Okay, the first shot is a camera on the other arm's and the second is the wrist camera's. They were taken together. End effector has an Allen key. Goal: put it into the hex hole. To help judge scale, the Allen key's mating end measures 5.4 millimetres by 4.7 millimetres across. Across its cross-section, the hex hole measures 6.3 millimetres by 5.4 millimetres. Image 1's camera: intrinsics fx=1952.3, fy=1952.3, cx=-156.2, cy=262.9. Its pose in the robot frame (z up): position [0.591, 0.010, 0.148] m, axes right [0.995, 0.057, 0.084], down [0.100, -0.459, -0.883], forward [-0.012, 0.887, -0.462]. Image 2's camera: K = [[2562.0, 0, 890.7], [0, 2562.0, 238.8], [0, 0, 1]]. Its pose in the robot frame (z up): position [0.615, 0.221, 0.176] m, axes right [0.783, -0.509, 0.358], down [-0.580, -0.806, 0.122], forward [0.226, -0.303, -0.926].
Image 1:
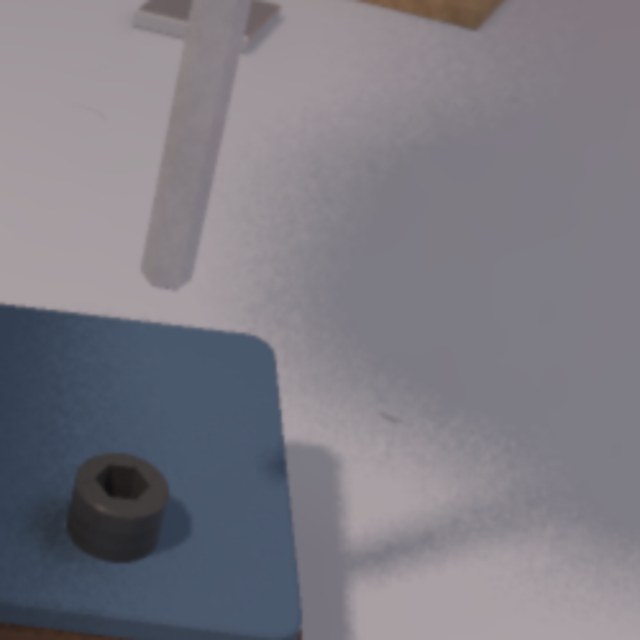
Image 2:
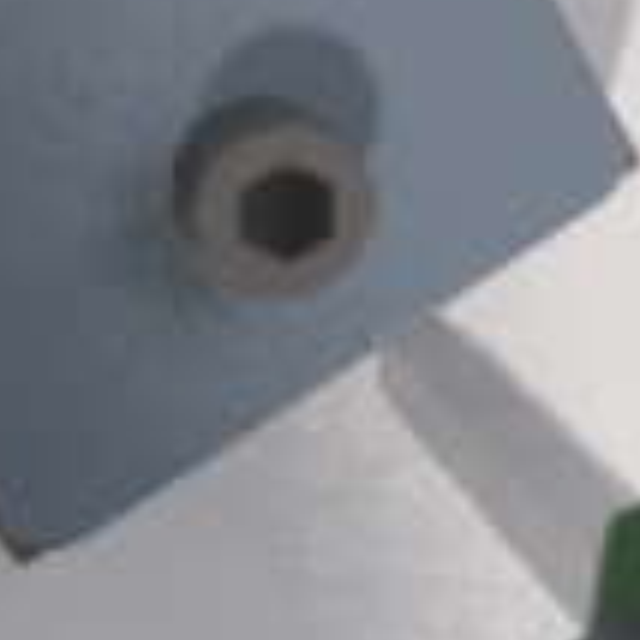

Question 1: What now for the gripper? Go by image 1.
Turn the Allen key 6 degrees anticlockwise, as seen from its back end. Then slide it straight in.
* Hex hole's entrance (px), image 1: (122, 482)
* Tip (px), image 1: (165, 277)
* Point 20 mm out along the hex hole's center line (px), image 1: (151, 344)
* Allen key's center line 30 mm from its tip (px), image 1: (217, 23)
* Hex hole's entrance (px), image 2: (287, 213)
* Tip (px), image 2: (424, 359)
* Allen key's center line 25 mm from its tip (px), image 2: (592, 538)
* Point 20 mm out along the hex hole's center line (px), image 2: (375, 308)
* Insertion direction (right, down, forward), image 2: [-0.43, -0.25, 0.87]
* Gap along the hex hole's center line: 29.0 mm
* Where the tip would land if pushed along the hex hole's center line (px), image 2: (288, 212)
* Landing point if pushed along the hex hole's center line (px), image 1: (123, 482)
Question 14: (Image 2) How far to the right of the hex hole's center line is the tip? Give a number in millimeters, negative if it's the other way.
0.0
